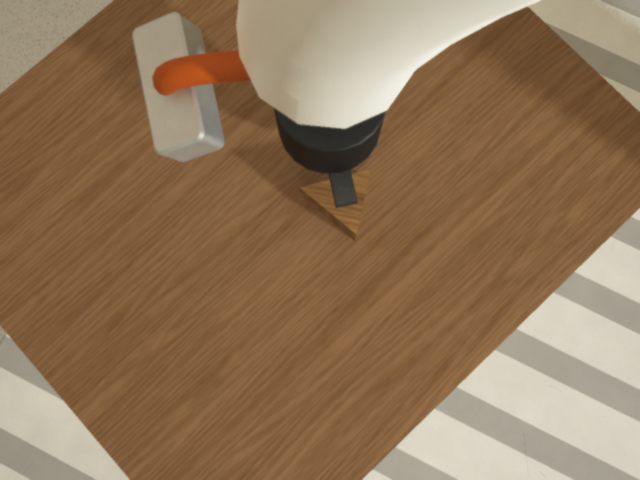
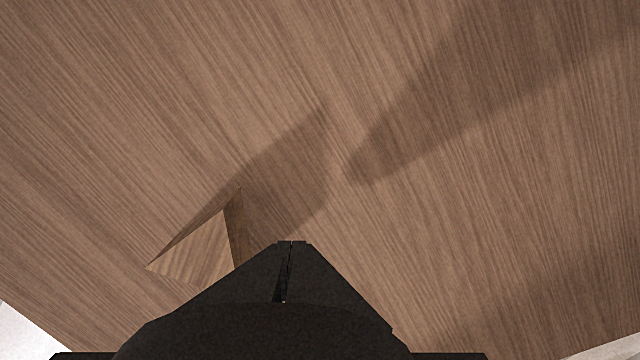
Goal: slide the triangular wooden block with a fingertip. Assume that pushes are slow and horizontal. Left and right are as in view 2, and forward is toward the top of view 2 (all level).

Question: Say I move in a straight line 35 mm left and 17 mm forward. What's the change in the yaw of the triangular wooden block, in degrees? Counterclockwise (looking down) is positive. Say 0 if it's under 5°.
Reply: 42

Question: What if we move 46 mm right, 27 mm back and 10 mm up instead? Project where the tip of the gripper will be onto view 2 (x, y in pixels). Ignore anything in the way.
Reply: [393, 314]
